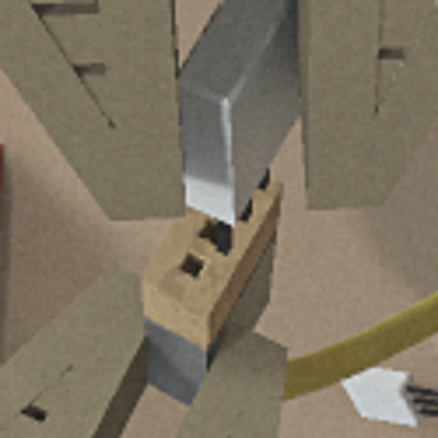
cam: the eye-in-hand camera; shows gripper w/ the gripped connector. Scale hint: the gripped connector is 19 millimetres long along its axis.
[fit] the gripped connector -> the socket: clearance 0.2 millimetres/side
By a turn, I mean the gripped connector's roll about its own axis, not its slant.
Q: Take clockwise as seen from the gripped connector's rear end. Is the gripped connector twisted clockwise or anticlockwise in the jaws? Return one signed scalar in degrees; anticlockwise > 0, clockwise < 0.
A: -30.7
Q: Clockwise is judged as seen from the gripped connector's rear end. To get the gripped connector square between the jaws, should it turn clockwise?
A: no
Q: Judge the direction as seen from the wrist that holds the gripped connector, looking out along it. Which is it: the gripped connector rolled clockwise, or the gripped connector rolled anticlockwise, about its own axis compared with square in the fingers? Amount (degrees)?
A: clockwise, 30.7 degrees
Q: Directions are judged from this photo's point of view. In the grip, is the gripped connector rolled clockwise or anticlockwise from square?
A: clockwise
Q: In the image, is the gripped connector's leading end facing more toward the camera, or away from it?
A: away
